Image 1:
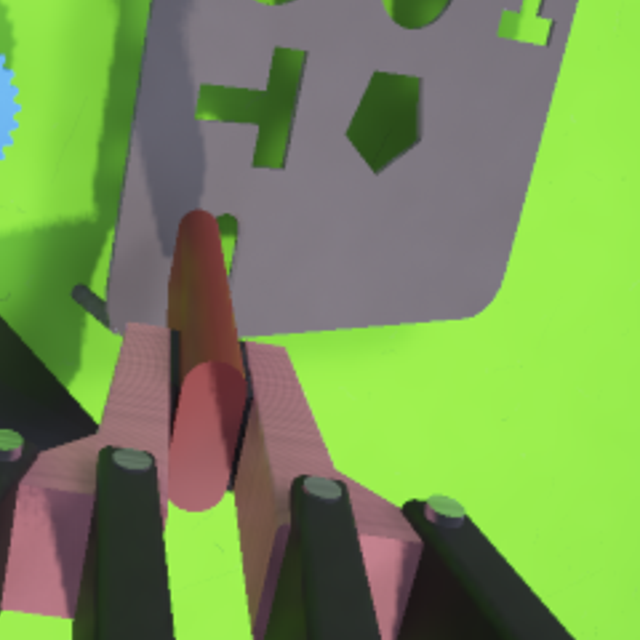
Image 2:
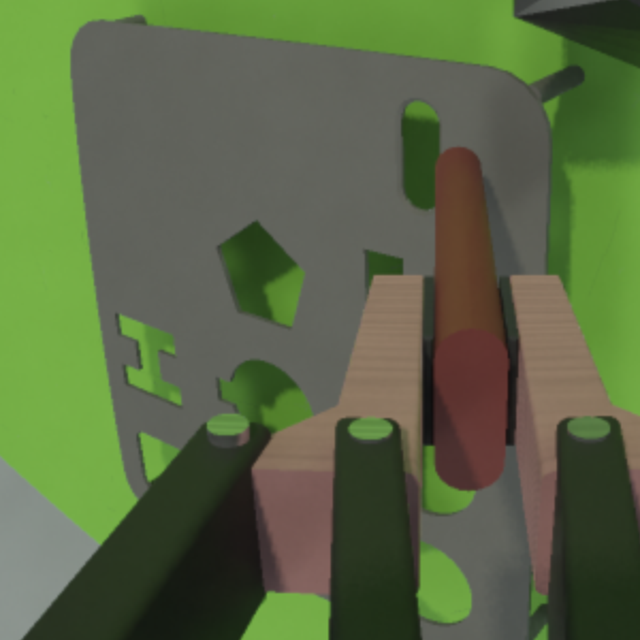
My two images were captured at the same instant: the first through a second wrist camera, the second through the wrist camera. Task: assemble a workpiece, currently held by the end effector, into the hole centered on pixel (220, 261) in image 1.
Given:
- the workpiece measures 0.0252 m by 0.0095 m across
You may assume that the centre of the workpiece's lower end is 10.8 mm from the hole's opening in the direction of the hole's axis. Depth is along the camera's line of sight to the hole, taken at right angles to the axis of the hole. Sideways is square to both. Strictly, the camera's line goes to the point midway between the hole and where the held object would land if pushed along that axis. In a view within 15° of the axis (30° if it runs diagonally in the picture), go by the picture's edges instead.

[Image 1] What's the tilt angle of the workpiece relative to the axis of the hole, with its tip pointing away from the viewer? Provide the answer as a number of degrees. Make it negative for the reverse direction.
28

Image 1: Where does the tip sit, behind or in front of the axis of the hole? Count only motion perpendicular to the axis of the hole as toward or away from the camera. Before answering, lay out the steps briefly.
Image 1: tip at (192, 259), hole at (220, 261)
Image 2: tip at (457, 204), hole at (418, 157)
Let g be the gap along the axis, d the offset away from image 1's camera, and s the offset downward in image 1
s ≈ 3.2 mm
In image 1 it looks -5.8 mm out along the axis: 0.65 g + 0.76 d - 0.01 s = -5.8
In image 2 it looks 12.4 mm across the axis (down is positive): -0.84 d - 0.54 s = 12.4
Solving: g = 10.8 mm, d = -16.8 mm
Final answer: In front

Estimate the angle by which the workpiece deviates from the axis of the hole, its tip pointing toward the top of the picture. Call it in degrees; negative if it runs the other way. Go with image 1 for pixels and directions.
14

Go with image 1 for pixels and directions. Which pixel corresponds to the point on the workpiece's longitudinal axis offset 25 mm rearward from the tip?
(195, 296)

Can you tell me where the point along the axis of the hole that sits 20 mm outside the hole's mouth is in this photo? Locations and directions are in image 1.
(265, 288)

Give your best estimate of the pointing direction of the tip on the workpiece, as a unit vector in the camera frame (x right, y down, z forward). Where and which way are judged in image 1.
[-0.01, -0.26, 0.96]

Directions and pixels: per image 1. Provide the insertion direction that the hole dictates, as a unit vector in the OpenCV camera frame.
[-0.53, -0.29, 0.80]

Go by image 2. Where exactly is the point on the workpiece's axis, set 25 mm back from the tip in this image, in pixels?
(460, 248)

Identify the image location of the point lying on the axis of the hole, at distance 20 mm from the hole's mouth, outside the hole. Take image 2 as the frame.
(367, 183)

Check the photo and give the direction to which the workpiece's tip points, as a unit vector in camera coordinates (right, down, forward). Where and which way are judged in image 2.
[-0.01, -0.26, 0.96]

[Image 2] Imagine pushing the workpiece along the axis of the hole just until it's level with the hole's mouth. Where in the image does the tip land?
(482, 189)

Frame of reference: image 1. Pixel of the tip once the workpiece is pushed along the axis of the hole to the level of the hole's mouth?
(169, 245)

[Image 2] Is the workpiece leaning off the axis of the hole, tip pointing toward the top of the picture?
Yes

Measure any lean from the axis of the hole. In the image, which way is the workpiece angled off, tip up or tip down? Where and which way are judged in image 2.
Tip up
